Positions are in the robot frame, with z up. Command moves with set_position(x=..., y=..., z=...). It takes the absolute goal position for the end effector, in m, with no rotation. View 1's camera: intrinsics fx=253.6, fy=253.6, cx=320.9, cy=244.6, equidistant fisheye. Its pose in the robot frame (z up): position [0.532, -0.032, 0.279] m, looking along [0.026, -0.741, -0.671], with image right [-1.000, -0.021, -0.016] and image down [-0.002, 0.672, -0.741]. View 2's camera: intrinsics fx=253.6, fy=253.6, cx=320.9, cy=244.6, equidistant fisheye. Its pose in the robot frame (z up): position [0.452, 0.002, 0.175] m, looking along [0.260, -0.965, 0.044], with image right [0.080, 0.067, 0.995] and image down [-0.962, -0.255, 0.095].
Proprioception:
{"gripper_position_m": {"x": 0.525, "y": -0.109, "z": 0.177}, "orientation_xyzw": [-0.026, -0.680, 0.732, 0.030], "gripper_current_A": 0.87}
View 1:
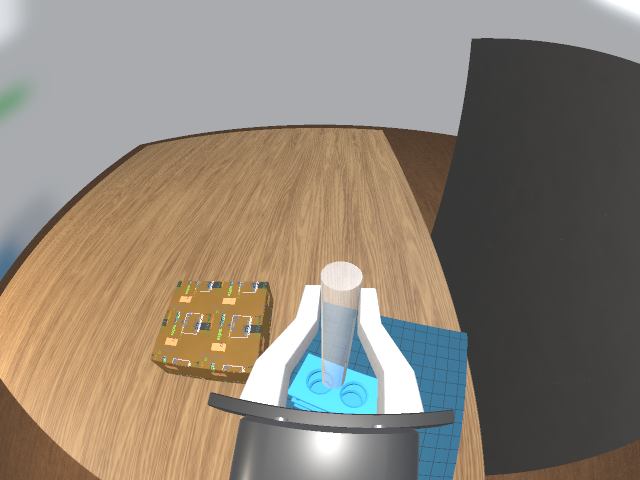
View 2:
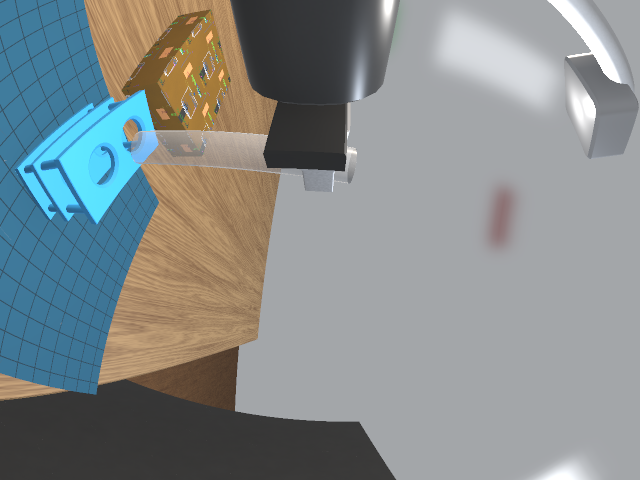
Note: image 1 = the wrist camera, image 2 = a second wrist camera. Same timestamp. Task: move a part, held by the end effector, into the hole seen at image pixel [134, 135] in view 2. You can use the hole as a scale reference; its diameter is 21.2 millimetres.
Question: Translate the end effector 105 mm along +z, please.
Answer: set_position(x=0.525, y=-0.109, z=0.282)
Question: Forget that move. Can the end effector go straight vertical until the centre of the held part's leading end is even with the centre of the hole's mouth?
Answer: set_position(x=0.525, y=-0.109, z=0.166)
